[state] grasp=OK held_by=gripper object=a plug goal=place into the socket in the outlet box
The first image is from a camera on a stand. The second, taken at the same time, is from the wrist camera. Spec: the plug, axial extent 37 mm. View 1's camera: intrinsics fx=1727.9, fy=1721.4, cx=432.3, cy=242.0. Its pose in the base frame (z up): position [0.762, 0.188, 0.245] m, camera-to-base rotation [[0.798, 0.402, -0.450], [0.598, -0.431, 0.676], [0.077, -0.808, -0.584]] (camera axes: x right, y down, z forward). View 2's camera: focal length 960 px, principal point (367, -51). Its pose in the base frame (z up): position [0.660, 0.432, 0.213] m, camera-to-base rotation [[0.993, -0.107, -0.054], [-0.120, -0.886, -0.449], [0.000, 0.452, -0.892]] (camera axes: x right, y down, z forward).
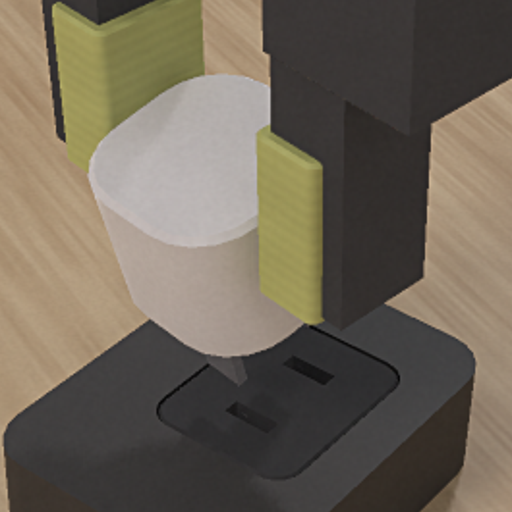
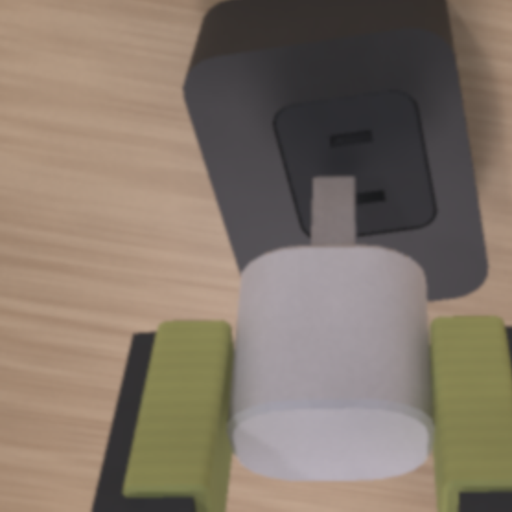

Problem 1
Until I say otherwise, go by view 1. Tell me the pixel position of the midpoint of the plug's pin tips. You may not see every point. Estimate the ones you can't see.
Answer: (262, 343)
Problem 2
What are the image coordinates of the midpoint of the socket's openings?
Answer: (280, 393)
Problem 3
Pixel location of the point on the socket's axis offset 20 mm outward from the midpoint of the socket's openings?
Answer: (284, 278)
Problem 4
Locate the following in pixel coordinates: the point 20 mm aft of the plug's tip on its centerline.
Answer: (234, 246)
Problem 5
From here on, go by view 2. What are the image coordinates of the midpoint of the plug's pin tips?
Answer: (335, 200)
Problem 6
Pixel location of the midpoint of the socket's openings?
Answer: (357, 169)
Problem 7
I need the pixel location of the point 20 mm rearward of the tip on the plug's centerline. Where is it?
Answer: (333, 320)
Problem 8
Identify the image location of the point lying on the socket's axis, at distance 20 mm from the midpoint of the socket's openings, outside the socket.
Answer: (355, 257)
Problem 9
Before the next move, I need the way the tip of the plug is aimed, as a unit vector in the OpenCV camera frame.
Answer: [-0.01, -0.68, 0.73]
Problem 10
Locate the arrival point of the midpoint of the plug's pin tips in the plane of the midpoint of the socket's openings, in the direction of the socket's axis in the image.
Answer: (336, 171)
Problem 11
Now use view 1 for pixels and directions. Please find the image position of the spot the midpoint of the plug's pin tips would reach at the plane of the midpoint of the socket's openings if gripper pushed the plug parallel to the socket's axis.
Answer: (261, 382)
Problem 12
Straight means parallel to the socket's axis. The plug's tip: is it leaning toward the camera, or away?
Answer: away
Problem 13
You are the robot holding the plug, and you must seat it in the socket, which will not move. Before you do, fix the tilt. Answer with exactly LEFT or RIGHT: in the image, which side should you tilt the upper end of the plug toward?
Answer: RIGHT
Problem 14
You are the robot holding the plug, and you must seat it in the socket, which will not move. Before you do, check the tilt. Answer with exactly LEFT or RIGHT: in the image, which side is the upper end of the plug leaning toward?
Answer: LEFT
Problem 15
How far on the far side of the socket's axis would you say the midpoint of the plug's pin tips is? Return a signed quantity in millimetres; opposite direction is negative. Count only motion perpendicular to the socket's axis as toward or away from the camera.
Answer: 2.1
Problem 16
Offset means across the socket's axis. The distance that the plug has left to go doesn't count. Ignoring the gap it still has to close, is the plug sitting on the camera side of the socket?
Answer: No
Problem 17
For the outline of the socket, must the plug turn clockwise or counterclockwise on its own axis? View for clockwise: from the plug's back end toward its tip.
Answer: Counterclockwise
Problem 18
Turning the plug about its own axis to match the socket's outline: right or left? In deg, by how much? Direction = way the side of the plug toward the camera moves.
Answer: 9 degrees right
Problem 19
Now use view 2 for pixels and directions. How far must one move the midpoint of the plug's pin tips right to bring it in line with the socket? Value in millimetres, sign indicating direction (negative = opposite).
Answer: 3.4
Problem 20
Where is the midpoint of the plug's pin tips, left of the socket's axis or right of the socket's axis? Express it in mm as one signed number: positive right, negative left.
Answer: -3.4
